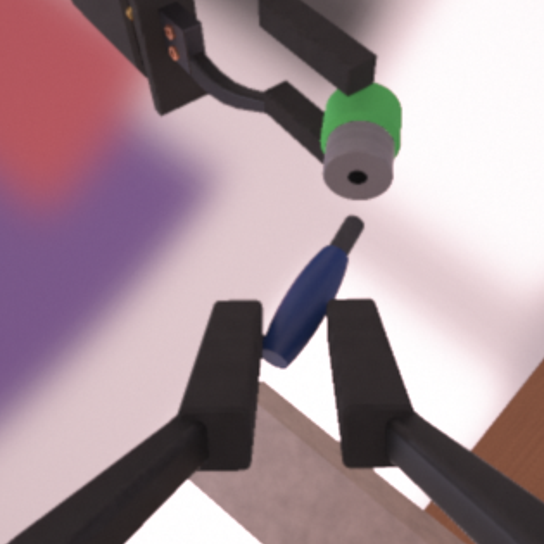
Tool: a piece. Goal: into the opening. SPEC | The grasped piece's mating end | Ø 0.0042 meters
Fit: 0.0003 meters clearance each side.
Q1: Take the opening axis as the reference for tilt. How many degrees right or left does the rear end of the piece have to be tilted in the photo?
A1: 20° right.
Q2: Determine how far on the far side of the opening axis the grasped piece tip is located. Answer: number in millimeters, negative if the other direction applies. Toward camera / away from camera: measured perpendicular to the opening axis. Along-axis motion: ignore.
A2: -12.6
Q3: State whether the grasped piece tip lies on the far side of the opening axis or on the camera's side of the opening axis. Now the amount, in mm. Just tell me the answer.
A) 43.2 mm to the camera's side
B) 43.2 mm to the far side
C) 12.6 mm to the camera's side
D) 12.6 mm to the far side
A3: C
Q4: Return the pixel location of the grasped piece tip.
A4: [355, 222]
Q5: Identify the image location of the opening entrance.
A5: [357, 177]
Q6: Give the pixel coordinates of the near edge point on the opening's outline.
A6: [358, 170]
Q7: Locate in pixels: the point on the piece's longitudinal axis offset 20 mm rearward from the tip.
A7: [309, 299]
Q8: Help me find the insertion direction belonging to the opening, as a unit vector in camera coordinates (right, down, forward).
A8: [0.12, -0.81, 0.57]
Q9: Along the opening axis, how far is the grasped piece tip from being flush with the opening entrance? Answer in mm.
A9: 24.4 mm
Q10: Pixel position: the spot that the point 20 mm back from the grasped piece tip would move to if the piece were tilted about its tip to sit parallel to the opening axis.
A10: [347, 309]
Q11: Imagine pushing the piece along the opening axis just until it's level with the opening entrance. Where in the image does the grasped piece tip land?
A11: [363, 136]
